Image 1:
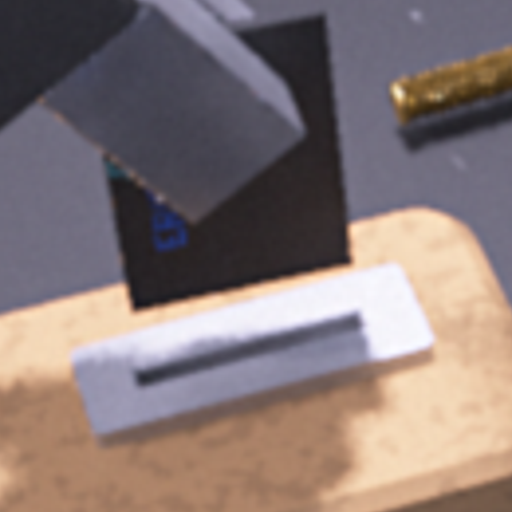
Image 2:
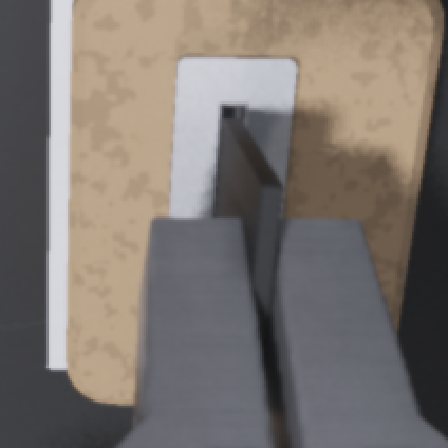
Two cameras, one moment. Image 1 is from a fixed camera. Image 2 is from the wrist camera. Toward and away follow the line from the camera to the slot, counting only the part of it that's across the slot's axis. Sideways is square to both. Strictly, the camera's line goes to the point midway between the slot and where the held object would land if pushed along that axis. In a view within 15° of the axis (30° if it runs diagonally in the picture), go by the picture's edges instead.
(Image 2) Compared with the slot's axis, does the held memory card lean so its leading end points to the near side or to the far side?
far side
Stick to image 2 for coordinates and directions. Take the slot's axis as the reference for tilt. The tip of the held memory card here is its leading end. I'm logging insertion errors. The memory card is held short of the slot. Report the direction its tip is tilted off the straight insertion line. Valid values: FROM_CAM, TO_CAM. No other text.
FROM_CAM
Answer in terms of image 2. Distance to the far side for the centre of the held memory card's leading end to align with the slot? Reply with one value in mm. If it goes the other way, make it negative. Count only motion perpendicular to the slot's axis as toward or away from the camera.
1.0
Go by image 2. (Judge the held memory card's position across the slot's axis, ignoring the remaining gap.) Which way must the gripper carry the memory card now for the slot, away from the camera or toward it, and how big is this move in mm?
Away from the camera, 1.0 mm.
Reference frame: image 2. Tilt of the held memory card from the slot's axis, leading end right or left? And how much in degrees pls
1° left
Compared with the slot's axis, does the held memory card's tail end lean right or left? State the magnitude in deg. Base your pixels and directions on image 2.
1° right
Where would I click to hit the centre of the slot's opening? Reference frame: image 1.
[250, 347]
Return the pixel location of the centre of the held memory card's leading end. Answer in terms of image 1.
[242, 285]
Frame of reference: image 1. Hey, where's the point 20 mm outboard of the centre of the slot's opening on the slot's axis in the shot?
[219, 197]
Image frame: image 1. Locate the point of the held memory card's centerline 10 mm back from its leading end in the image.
[231, 209]
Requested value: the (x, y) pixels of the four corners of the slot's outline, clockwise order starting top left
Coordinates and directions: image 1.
[133, 369], [358, 308], [366, 325], [139, 386]
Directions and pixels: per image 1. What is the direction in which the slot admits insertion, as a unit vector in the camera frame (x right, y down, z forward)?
[0.06, 0.75, 0.65]
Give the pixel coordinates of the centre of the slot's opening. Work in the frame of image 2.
[226, 199]
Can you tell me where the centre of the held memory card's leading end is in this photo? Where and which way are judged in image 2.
[223, 213]
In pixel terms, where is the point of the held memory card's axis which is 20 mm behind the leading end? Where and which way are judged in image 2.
[245, 263]
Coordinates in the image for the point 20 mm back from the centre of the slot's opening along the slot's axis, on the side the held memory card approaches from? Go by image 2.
[246, 253]
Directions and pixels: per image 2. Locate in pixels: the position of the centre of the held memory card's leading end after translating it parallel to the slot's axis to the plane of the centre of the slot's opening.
[217, 195]
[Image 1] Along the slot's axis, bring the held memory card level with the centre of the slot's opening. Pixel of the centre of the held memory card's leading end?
[252, 338]
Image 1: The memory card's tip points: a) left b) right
a
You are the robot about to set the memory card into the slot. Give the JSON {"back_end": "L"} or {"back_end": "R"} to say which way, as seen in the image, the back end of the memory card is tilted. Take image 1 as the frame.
{"back_end": "R"}
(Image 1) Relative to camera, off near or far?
Far
